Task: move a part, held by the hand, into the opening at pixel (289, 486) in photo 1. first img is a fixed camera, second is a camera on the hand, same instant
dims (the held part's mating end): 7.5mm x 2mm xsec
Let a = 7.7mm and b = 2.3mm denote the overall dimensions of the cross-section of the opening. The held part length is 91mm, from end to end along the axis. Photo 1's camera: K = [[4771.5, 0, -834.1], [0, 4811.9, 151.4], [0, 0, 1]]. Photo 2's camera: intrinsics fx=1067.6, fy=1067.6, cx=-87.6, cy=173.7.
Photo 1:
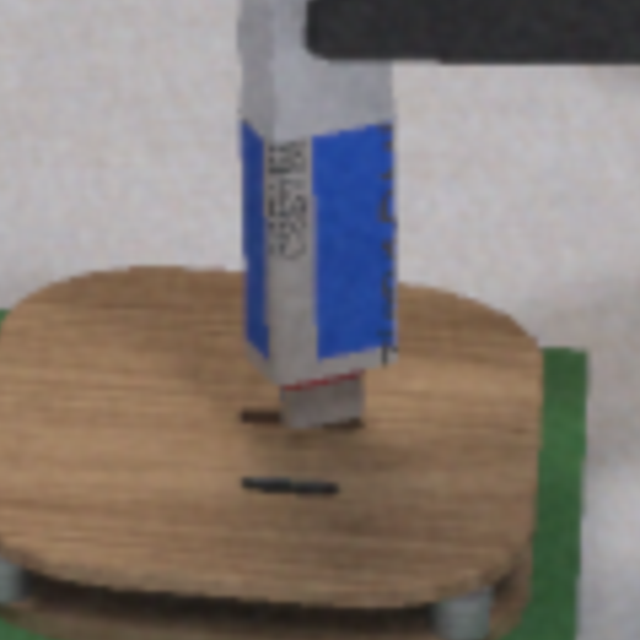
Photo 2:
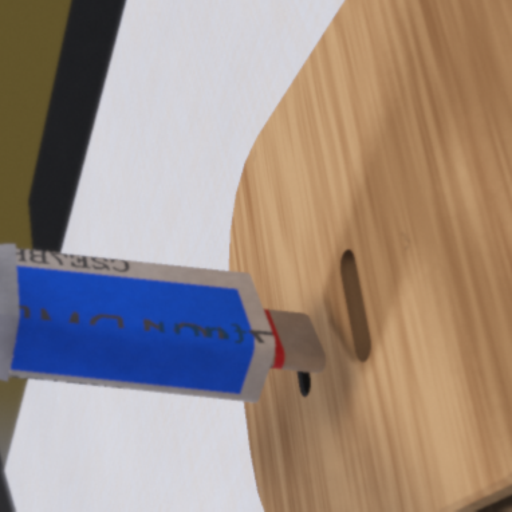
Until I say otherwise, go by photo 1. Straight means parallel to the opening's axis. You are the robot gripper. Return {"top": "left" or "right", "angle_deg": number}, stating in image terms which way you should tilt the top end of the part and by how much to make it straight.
{"top": "right", "angle_deg": 3}
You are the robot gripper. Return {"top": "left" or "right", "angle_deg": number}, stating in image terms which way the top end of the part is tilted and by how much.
{"top": "left", "angle_deg": 3}
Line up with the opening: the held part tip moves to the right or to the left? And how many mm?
3 mm left
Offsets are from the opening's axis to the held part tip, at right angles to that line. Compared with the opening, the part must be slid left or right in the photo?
Left
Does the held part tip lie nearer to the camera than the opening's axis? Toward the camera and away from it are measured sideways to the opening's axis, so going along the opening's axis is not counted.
no
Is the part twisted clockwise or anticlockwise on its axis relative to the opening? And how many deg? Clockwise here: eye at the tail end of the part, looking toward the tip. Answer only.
28° anticlockwise
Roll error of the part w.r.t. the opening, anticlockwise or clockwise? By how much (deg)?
28° anticlockwise
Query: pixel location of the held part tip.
[323, 418]
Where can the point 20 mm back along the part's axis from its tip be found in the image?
[318, 204]
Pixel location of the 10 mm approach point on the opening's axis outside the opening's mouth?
[294, 379]
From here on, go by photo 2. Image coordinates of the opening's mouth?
[300, 356]
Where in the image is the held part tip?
[313, 342]
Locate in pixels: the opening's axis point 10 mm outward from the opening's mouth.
[202, 350]
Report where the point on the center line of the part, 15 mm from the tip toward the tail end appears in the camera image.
[152, 325]
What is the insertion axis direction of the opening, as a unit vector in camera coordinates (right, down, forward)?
[1.00, 0.07, 0.04]
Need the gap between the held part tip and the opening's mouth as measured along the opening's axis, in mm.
2
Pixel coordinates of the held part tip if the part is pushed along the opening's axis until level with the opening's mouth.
[339, 344]
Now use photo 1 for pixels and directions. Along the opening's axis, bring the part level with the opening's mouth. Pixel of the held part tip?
[322, 443]
